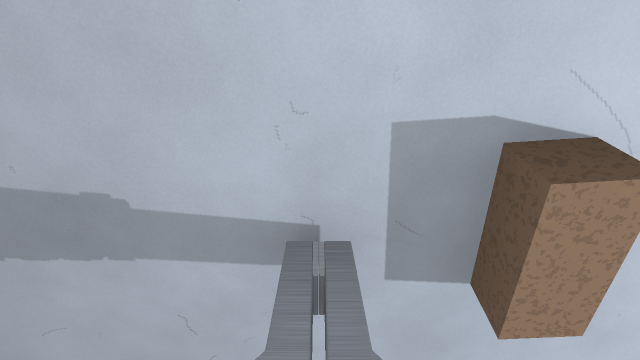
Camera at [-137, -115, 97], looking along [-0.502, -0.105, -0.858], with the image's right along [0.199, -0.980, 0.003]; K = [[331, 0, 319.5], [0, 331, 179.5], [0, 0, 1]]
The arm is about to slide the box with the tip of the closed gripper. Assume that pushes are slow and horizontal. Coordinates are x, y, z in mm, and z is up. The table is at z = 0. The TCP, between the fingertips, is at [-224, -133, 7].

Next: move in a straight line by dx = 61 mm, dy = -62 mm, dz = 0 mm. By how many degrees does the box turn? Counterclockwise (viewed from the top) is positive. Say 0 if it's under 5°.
-35
